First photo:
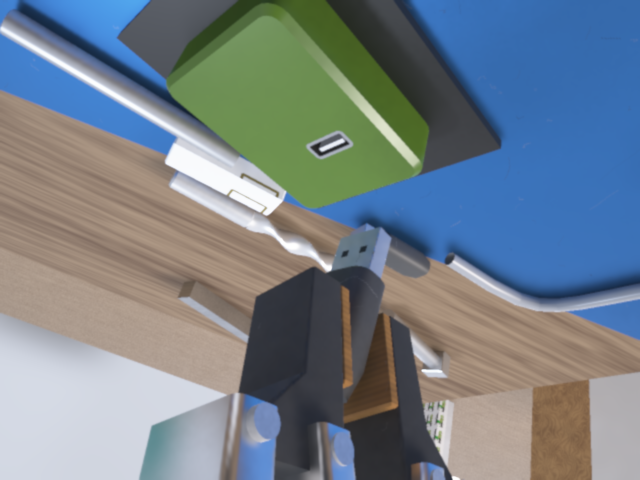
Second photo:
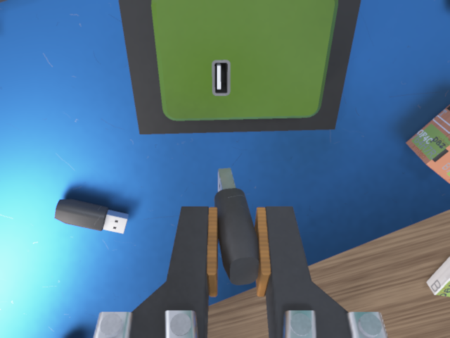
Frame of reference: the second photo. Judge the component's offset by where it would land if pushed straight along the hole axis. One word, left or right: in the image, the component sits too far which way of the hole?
left

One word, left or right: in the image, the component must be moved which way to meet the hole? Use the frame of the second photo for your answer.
right

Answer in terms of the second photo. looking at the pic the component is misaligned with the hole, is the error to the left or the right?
to the left

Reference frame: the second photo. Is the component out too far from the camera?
Yes

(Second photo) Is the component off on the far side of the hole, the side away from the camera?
Yes

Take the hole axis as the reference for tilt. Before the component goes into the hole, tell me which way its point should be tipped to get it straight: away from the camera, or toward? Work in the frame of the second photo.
Away

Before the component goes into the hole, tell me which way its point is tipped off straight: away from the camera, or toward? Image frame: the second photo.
Toward

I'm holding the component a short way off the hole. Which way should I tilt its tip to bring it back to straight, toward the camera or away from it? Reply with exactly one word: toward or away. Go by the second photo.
away

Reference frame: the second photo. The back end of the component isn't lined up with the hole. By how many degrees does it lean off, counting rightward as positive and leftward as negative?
+5°

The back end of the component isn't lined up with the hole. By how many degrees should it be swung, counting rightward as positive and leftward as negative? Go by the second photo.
-5°

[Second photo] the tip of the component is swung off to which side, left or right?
left
